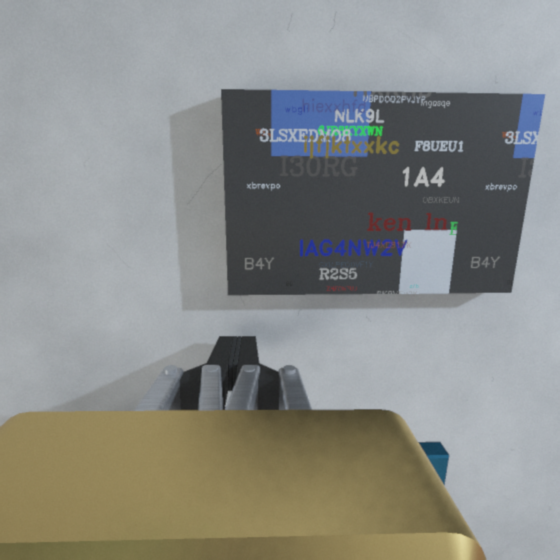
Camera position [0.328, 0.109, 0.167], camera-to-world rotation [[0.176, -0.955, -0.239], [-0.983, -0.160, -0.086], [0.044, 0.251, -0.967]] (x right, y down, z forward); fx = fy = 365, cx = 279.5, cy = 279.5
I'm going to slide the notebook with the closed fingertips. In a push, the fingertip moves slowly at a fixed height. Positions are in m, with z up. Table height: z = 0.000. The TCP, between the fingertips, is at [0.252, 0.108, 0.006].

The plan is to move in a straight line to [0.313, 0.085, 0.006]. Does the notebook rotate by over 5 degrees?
Yes
